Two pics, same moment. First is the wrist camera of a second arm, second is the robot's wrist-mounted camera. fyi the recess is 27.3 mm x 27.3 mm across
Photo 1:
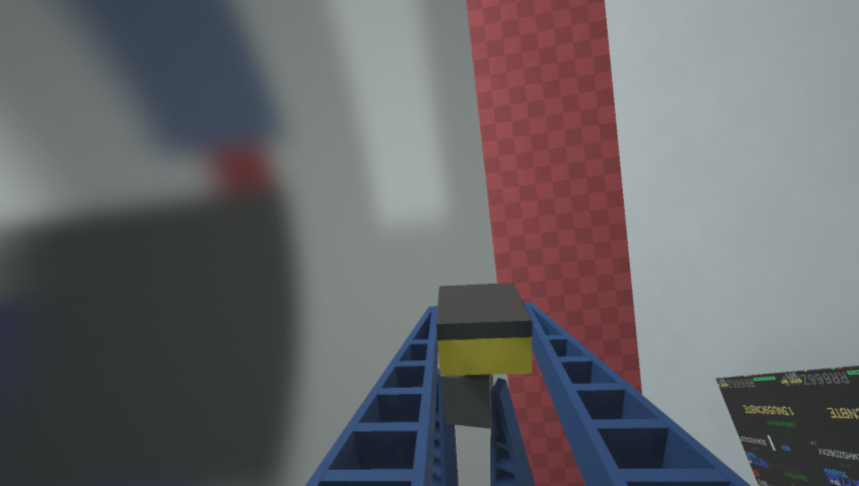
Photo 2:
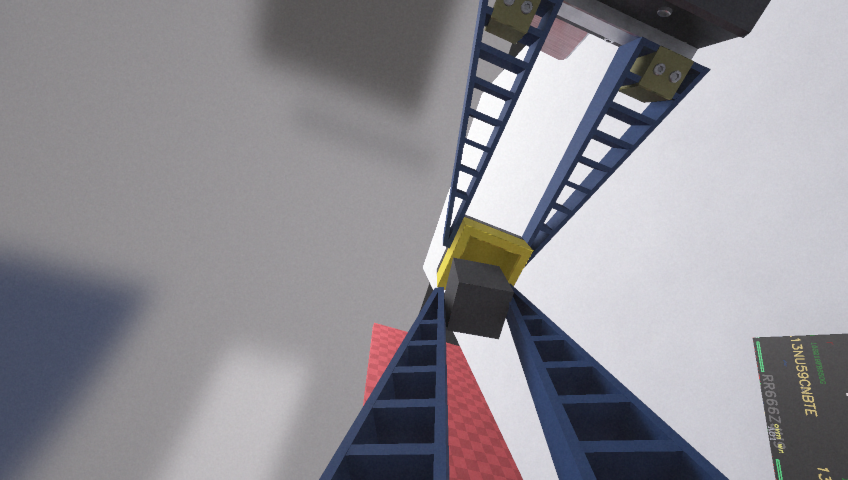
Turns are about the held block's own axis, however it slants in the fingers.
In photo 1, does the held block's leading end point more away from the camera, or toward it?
Toward

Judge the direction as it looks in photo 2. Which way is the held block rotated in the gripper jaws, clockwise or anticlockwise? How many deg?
16° clockwise
